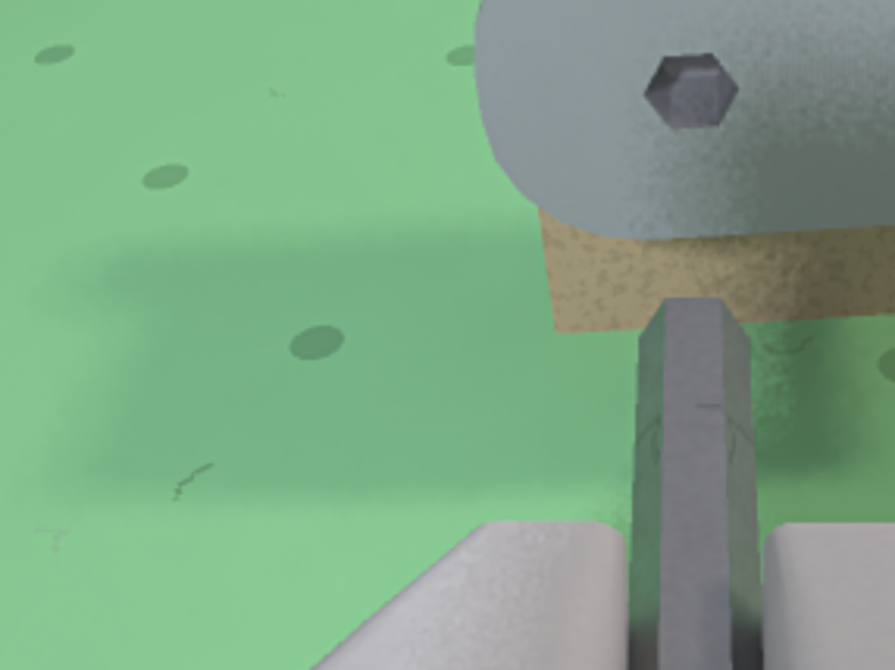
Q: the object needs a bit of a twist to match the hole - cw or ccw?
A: ccw
